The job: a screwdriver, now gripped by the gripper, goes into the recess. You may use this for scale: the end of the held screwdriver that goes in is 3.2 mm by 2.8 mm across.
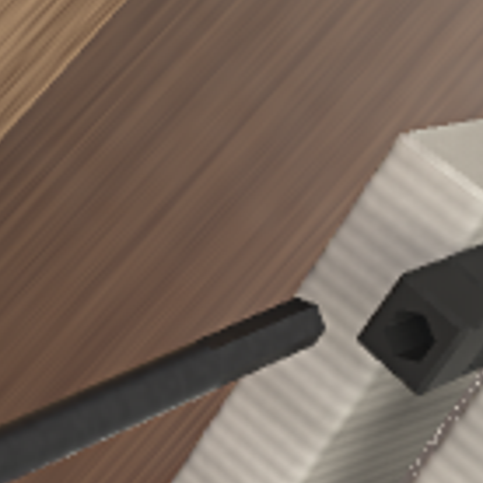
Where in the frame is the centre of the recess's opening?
(409, 335)
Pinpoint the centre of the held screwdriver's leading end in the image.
(307, 320)
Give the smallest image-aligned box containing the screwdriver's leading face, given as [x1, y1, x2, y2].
[287, 296, 327, 343]
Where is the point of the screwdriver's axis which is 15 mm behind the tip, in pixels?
(144, 391)
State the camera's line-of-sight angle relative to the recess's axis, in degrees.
32.4°
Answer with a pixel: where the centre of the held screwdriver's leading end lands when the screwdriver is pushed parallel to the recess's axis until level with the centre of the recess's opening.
(351, 303)
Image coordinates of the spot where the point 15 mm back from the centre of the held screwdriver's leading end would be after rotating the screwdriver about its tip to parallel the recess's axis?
(169, 372)
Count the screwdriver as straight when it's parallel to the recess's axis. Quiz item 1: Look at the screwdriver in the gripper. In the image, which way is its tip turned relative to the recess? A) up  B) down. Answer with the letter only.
A
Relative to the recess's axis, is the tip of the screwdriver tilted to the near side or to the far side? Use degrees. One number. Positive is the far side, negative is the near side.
-9.2
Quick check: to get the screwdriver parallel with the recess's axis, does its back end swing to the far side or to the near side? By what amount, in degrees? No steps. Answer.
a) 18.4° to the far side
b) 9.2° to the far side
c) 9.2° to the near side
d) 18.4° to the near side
c
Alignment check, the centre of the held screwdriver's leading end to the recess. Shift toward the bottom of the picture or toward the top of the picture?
Down
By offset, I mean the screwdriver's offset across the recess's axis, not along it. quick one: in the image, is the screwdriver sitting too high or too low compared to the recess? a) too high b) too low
a
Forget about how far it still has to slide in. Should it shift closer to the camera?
Yes
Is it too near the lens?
No
